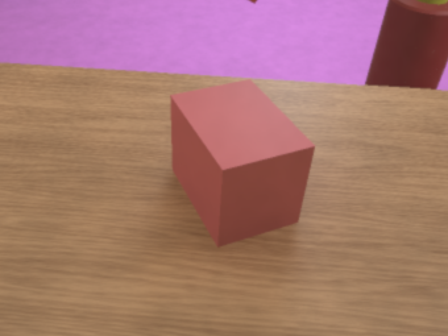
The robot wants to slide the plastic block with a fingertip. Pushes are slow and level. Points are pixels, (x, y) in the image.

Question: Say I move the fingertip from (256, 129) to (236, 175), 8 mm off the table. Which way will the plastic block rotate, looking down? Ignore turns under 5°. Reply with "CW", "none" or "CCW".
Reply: CCW
